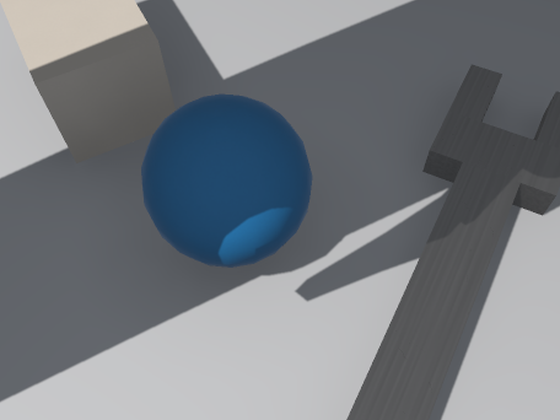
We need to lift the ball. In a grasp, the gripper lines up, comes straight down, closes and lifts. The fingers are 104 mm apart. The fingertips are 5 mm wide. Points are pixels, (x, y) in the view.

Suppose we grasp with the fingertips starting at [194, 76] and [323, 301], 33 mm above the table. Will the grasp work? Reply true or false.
true
